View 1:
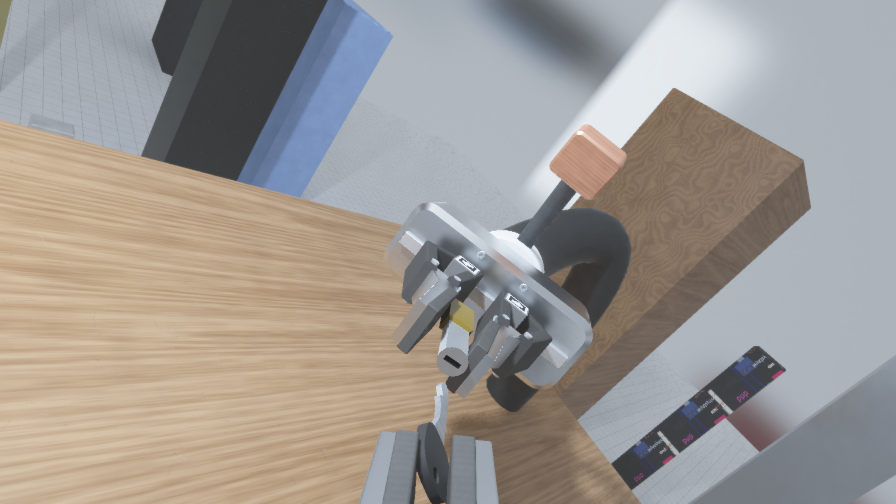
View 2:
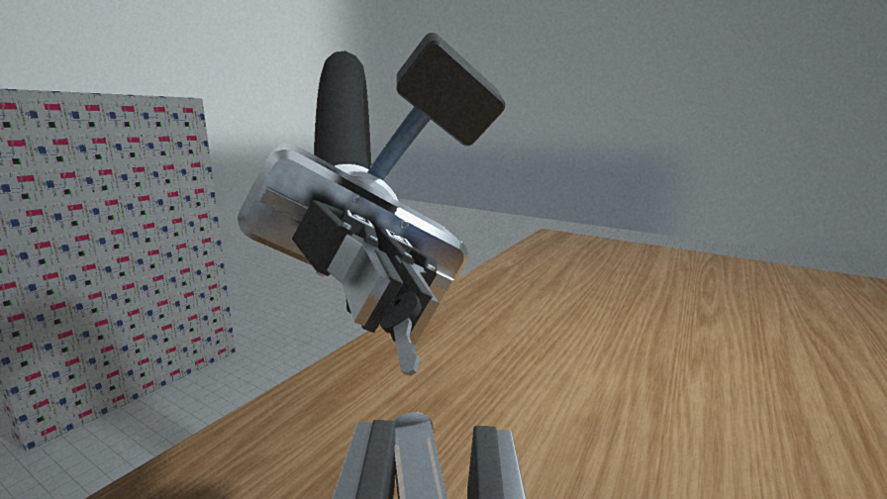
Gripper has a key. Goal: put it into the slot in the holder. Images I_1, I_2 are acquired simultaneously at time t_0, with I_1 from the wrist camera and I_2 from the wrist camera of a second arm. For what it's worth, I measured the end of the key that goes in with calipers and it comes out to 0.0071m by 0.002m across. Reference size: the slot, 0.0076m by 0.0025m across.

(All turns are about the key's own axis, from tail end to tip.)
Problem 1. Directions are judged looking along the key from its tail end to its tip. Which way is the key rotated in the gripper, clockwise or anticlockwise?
anticlockwise
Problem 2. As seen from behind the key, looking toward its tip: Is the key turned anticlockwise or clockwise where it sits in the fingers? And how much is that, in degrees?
25° anticlockwise
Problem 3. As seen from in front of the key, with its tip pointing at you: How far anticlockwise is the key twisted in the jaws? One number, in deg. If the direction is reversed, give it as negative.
-25
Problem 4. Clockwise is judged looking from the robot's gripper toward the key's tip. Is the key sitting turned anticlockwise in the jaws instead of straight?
yes
